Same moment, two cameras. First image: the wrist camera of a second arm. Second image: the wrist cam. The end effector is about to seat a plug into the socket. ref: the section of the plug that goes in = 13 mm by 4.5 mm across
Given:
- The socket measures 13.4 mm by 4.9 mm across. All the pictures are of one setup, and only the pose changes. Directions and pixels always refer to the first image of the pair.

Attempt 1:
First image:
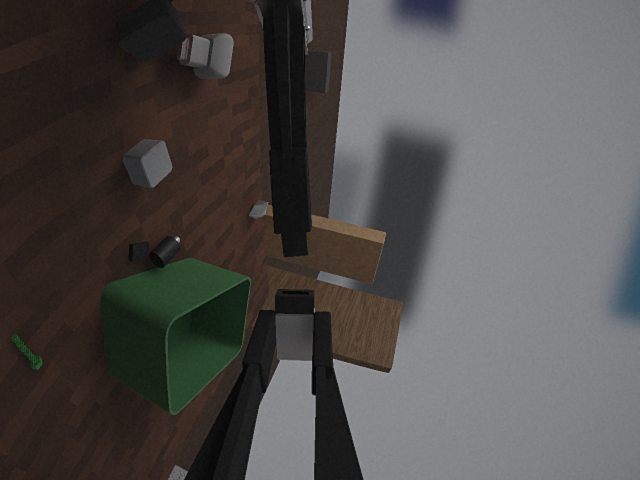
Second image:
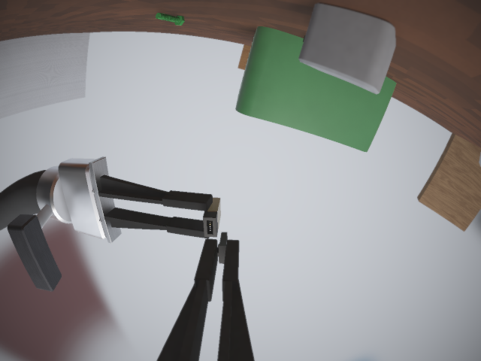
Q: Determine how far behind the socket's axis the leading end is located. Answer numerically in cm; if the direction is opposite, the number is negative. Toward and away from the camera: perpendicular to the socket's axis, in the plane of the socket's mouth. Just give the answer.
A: 1.31

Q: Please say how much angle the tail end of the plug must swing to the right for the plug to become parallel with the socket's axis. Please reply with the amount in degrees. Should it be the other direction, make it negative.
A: 6

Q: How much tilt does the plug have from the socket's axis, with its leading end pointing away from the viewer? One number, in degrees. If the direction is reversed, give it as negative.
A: -1
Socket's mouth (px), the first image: (295,292)
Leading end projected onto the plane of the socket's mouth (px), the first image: (296,284)

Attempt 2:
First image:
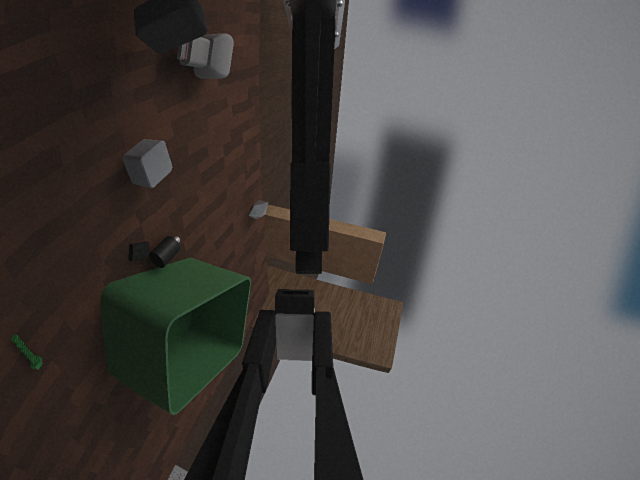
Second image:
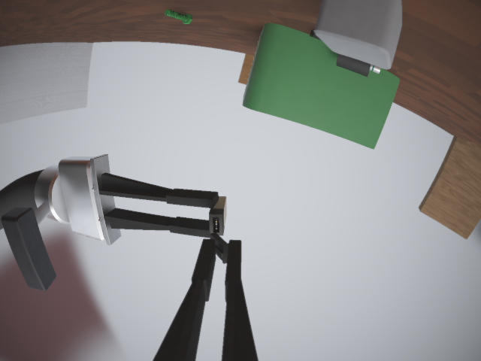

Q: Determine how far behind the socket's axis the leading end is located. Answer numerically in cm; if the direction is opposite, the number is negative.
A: -0.17

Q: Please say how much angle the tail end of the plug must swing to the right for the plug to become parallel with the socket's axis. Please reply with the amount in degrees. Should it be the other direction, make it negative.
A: -1

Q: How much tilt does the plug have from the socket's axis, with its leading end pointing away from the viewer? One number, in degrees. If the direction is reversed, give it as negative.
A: -33
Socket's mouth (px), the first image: (295,292)
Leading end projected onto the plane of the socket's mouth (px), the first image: (308,293)

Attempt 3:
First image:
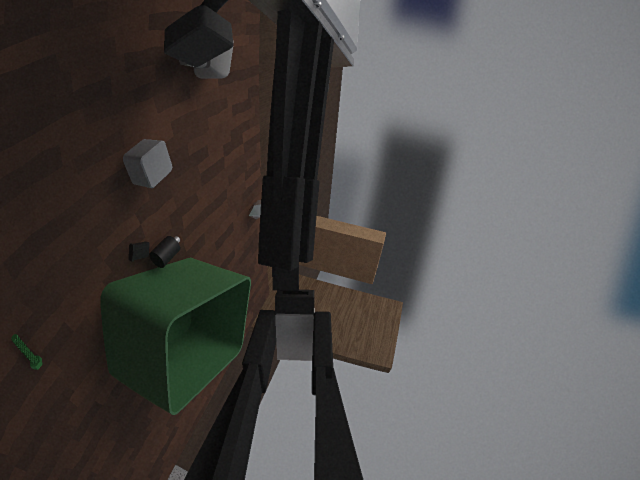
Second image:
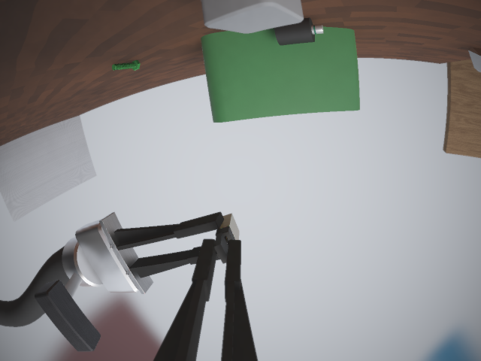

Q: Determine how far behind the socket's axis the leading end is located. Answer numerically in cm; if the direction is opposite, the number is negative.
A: -0.07

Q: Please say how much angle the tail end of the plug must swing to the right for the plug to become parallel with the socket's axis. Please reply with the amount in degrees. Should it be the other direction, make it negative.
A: 0

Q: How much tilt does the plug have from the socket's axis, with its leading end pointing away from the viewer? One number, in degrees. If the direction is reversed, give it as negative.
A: -5
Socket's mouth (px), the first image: (295,292)
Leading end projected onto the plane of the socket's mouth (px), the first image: (286,293)

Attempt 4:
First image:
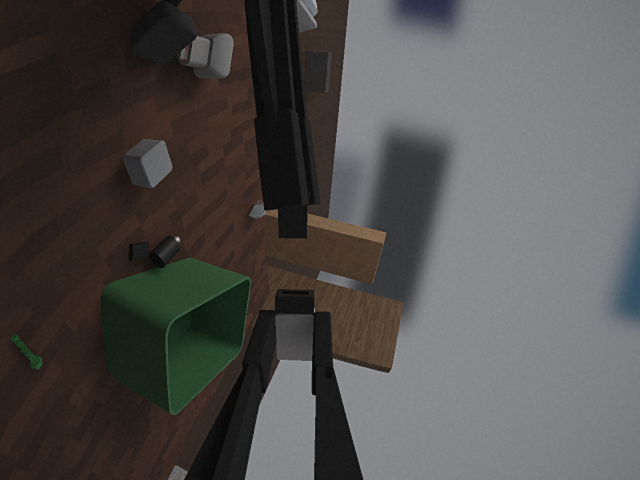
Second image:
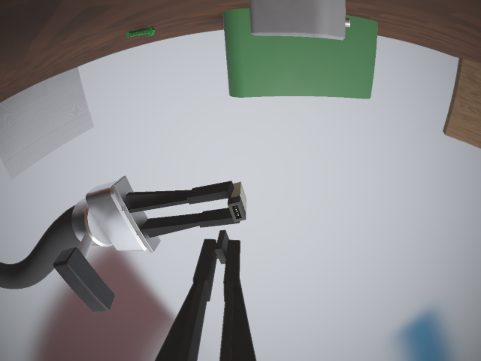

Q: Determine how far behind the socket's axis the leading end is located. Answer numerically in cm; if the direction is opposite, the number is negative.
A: -0.73

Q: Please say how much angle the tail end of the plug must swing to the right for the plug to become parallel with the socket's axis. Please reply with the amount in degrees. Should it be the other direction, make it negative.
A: 0

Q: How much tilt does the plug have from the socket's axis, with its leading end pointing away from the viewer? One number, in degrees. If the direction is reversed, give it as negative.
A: 3
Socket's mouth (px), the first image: (295,292)
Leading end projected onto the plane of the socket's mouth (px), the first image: (293,297)
